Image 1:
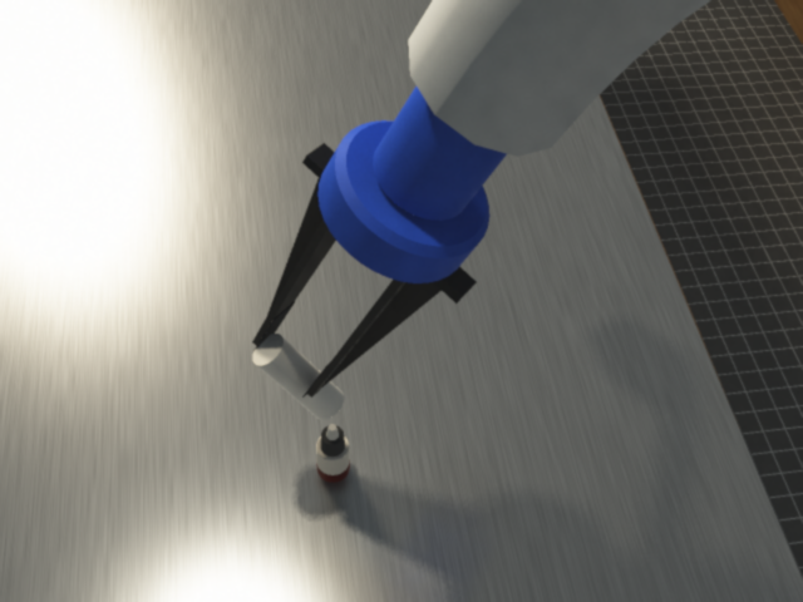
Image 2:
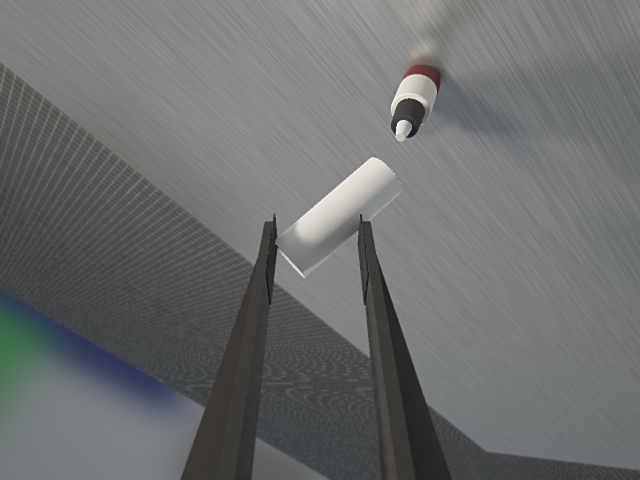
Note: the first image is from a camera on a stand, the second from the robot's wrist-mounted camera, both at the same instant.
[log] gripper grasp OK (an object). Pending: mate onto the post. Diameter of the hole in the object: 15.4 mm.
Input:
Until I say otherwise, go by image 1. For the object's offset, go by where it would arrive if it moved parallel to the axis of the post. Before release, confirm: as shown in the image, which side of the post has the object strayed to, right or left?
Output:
Left
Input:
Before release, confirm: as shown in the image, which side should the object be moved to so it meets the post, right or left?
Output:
Right
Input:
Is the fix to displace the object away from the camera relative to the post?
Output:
Yes
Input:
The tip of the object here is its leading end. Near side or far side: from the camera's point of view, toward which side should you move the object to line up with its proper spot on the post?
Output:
Far side
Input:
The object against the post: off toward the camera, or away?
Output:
toward the camera
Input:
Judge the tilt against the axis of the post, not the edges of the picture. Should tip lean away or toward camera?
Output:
away
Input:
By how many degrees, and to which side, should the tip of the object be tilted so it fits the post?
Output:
34° to the left
